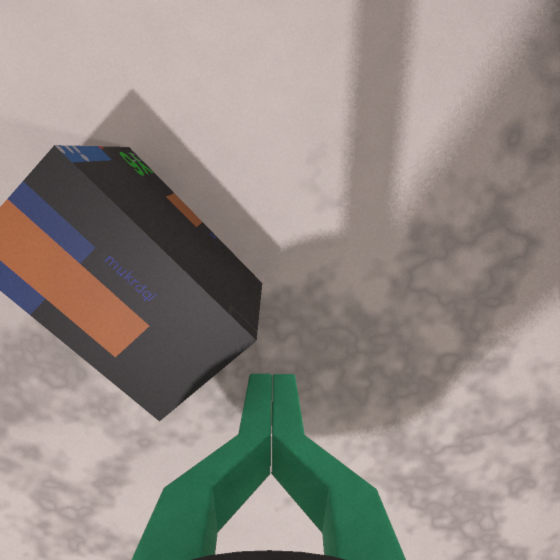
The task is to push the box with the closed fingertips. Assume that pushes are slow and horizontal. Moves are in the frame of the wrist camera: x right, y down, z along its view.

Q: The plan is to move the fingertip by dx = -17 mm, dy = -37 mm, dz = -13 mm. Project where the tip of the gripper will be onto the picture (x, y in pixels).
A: (221, 299)

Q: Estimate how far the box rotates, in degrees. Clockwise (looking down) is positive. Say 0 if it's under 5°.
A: -18
